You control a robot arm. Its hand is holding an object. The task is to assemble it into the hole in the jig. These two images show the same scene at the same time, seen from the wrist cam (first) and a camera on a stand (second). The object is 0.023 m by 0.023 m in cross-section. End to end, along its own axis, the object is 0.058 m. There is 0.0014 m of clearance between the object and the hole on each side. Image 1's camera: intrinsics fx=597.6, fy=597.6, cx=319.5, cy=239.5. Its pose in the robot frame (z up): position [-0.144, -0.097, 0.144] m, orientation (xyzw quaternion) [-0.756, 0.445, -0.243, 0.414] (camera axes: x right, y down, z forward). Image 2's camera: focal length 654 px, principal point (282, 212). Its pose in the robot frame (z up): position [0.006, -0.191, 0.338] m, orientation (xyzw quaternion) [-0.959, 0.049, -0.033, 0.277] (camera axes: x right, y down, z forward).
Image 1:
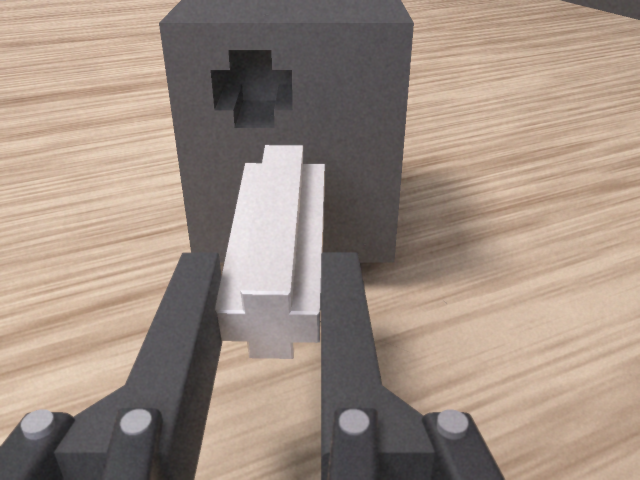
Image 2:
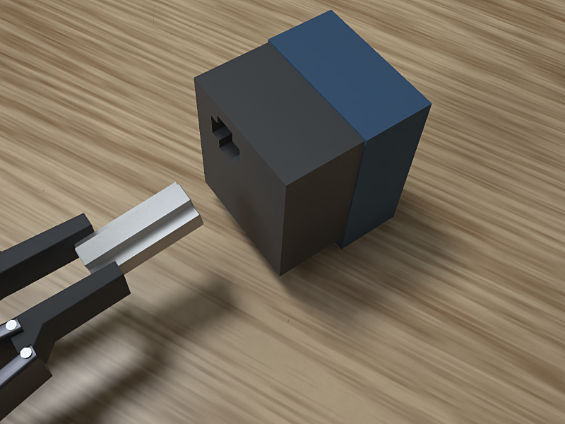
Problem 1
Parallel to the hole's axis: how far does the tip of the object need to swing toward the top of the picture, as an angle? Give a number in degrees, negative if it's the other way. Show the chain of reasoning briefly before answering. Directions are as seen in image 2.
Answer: Tip at (190, 202)
50 mm back along its center line: (102, 257)
If it were straight, that would be at (99, 252)
The difference has a component of 6.5 px toward the bottom of the picture
At about 2.1 px/mm, that's 6.5 / 2.1 = 3.1 mm
Its tail end leans asin(3.1 / 50) = 4° that way, so its tip points toward the top of the picture
Answer: -4
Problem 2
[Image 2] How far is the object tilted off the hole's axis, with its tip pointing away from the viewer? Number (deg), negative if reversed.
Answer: -8
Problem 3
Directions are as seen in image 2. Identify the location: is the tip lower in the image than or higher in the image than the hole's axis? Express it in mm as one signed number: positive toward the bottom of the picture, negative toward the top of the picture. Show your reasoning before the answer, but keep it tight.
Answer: Tip at (190, 202), hole at (225, 140)
Gap along the axis ≈ 29.0 mm
Pushed straight in, it lands at (239, 175)
Its miss has a component of 37.5 px toward the bottom of the picture
Scale that way ≈ 1.99 px/mm
Offset = 37.5 / 1.99 = 18.8 mm
Answer: 18.8
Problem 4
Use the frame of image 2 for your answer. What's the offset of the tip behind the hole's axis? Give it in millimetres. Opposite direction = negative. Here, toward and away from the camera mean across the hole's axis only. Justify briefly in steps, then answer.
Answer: Image 2: tip at (190, 202), hole at (225, 140)
Image 1: tip at (285, 177), hole at (252, 90)
Let g be the gap along the axis, d the offset away from image 2's camera, and s the offset downward in image 2
s ≈ 18.8 mm
In image 2 it looks 29.8 mm out along the axis: 0.95 g + 0.31 d - 0.01 s = 29.8
In image 1 it looks 21.0 mm out along the axis: 0.34 g + 0.91 d + 0.23 s = 21.0
Solving: g = 29.1 mm, d = 7.4 mm
Answer: 7.4
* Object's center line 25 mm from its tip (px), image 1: (279, 232)
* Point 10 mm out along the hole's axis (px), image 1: (249, 101)
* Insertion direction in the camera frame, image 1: [0.00, -0.54, 0.84]
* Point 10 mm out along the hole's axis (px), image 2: (208, 149)
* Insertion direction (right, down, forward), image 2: [0.81, -0.48, 0.34]
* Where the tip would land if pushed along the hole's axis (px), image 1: (289, 138)
